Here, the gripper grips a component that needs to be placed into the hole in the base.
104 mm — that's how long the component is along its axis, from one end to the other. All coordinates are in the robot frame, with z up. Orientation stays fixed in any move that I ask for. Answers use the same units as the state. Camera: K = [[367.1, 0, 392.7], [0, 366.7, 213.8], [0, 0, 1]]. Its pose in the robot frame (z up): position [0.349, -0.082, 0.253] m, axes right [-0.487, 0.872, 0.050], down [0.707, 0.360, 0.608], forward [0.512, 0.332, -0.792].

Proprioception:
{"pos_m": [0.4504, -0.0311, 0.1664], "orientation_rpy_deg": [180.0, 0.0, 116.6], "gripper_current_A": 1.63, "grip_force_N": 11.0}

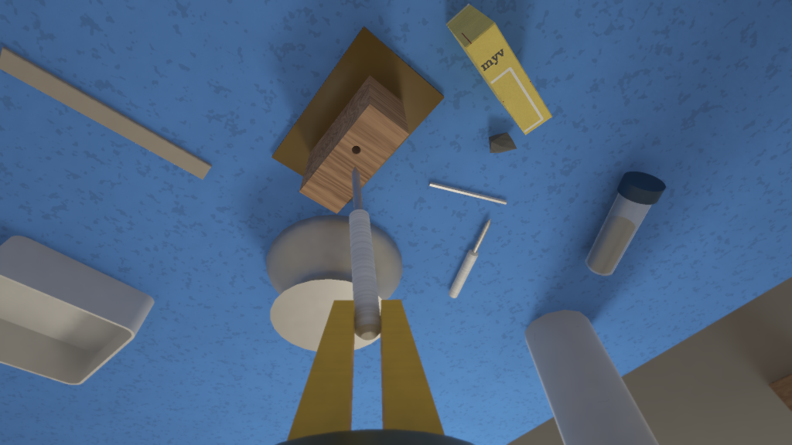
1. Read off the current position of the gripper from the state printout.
[0.4504, -0.0311, 0.1664]
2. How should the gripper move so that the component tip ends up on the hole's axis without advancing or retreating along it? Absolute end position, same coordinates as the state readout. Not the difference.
[0.4488, -0.0317, 0.1664]
